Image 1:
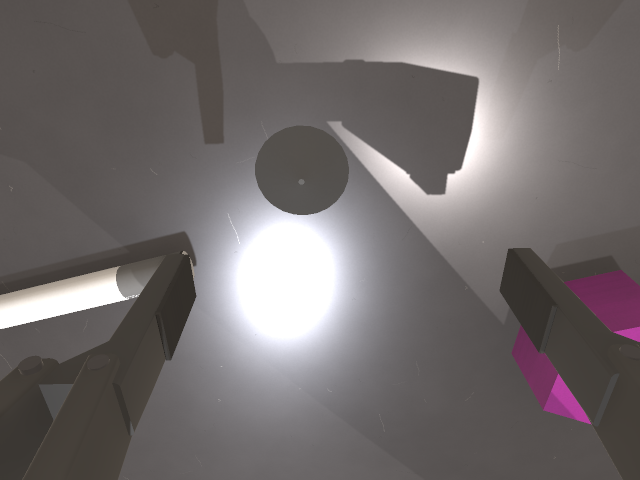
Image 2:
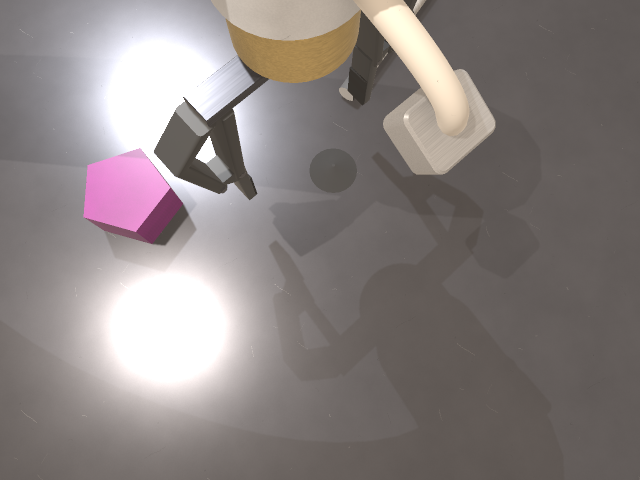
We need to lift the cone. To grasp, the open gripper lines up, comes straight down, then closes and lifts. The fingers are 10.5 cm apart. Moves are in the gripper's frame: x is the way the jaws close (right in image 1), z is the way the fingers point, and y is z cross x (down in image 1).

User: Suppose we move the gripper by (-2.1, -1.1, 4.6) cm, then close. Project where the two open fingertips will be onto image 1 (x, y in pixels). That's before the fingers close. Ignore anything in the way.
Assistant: (164, 195) and (416, 191)

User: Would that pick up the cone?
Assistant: No

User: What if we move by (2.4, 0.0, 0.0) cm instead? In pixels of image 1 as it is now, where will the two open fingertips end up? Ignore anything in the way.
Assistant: (264, 274) and (574, 268)

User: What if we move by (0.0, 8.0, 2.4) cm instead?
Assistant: (230, 390) and (453, 386)
